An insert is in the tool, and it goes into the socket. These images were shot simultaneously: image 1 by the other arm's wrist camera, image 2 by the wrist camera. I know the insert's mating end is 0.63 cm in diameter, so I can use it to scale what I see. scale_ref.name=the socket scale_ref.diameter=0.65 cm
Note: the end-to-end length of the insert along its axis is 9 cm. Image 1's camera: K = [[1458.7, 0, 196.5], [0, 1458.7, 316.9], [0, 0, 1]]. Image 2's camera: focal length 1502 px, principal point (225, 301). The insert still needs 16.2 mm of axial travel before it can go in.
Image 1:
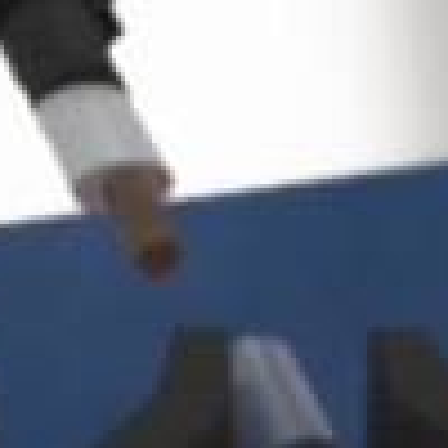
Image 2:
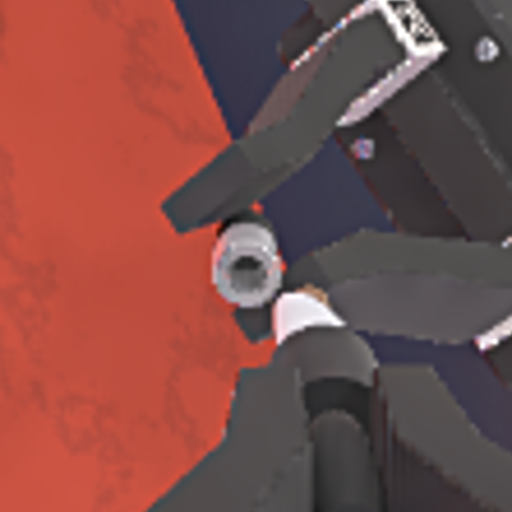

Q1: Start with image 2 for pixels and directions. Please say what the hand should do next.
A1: Move the insert 9.4 mm left and 1.5 mm up in the image. Then guide it straight in.
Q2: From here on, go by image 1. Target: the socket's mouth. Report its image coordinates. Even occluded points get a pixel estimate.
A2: (247, 370)
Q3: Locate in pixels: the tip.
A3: (159, 259)
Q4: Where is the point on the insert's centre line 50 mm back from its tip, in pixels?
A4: (65, 71)
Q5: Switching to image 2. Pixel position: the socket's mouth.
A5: (247, 275)
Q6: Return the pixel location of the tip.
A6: (308, 305)
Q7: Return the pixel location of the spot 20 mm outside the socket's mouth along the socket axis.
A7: (249, 302)
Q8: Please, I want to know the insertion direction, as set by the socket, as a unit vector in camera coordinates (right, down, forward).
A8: [0.00, -0.22, 0.97]
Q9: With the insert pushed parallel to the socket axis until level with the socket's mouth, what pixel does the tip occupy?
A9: (303, 283)
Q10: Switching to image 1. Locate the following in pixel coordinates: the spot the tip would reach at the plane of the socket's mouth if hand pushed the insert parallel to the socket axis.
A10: (196, 339)
